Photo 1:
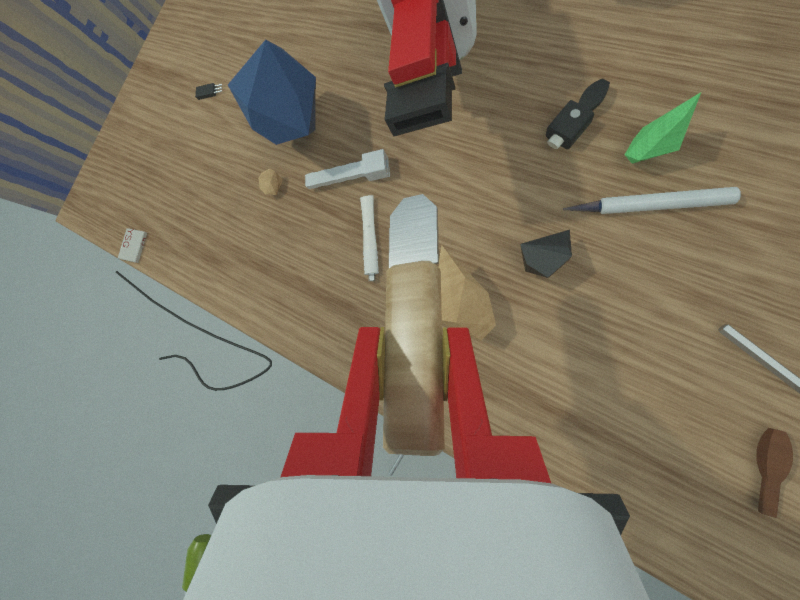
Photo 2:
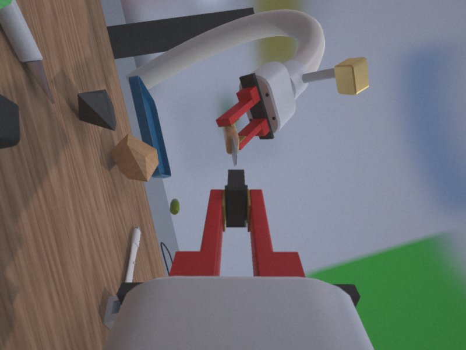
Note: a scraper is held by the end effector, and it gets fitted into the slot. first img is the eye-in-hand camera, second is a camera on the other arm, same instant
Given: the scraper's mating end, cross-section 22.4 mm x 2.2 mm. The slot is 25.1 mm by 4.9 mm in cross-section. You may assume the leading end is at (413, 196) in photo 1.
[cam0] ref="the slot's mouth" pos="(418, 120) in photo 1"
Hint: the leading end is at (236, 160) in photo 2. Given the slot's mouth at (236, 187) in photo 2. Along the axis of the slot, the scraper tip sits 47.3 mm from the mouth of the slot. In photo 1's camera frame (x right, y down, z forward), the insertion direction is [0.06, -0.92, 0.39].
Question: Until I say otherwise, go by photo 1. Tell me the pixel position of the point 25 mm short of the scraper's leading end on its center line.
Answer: (413, 246)
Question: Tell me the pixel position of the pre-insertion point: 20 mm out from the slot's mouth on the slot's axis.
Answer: (416, 150)
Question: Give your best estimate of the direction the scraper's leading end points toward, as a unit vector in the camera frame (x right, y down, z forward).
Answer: [0.01, -0.95, 0.30]
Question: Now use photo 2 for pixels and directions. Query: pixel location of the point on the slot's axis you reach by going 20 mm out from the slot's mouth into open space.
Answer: (236, 174)
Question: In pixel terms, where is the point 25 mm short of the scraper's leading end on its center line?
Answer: (233, 149)
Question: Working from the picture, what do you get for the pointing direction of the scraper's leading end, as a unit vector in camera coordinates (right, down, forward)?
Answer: [0.08, 0.50, -0.86]
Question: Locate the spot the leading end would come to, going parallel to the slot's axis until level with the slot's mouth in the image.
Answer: (236, 187)
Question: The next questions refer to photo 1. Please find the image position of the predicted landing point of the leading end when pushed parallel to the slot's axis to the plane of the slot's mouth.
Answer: (417, 120)
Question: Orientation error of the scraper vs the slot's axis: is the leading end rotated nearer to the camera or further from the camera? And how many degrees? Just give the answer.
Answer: 5.4 degrees nearer
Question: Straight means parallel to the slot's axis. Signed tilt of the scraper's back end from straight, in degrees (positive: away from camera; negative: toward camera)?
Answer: +5.4°
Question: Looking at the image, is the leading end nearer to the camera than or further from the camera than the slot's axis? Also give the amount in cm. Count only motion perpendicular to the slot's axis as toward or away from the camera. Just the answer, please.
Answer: 0.01 cm nearer
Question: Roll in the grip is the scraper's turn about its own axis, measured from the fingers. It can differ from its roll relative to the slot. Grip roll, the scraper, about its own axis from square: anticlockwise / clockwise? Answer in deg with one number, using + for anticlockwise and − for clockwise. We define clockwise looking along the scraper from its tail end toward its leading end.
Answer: 21.9
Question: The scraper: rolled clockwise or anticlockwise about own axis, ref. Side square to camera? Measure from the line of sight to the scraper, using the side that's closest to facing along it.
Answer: anticlockwise
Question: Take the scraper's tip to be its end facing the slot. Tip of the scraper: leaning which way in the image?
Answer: Left
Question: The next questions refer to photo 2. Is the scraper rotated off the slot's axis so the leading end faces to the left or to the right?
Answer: right
